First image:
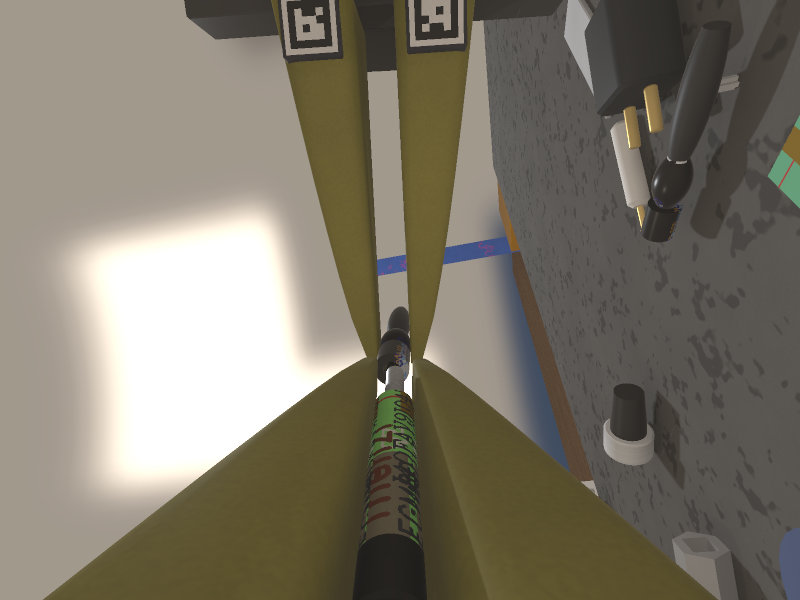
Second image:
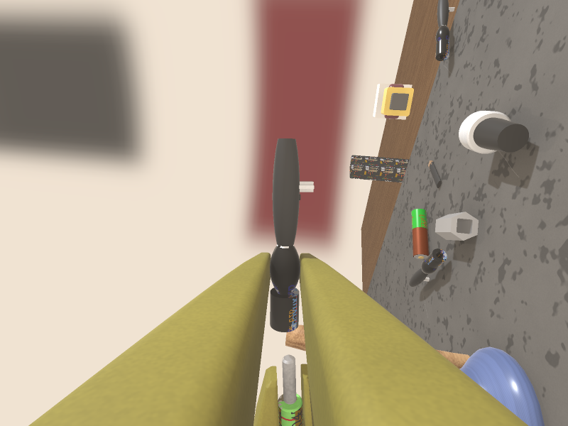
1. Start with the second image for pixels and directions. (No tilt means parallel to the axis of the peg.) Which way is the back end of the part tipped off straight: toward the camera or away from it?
The back end is tipped away from the camera.
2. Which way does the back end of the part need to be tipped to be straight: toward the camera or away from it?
The back end needs to be tipped toward the camera.
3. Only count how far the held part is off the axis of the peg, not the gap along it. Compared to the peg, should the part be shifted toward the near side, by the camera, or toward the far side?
Toward the near side, 5 mm.
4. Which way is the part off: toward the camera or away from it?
Away from the camera, 5 mm.
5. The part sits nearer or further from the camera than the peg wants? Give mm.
Further, 5 mm.
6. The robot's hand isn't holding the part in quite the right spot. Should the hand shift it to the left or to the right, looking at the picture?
It should shift it to the right.
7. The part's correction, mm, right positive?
1 mm
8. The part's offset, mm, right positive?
-1 mm
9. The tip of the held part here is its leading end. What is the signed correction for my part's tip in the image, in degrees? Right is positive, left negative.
2°
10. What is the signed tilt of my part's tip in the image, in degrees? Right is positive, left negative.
-2°
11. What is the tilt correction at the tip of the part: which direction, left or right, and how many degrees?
Right, 2°
